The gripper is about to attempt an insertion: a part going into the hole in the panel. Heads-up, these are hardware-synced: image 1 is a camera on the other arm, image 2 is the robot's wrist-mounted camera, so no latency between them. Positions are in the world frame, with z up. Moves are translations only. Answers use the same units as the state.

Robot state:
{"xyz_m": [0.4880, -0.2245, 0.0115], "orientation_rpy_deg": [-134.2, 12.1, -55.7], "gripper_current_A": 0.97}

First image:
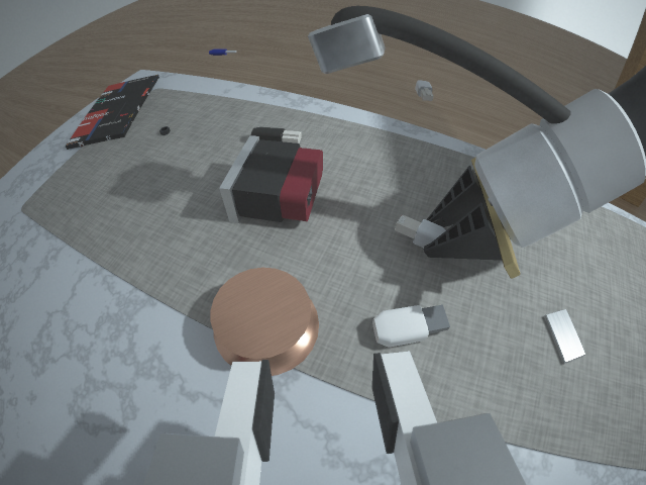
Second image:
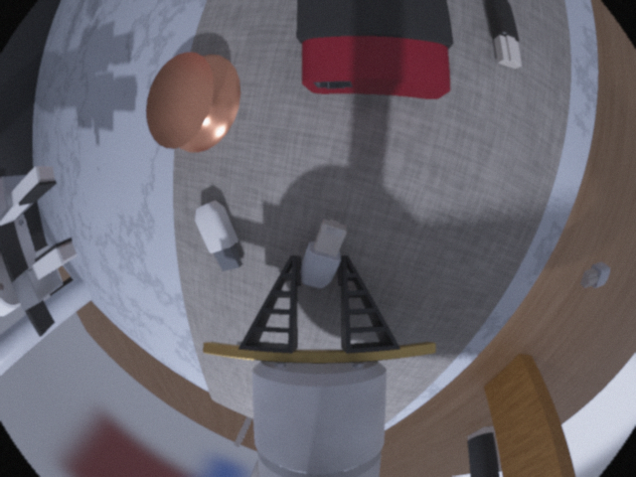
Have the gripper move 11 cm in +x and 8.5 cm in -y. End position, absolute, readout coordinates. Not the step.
[0.5980, -0.3095, 0.0115]
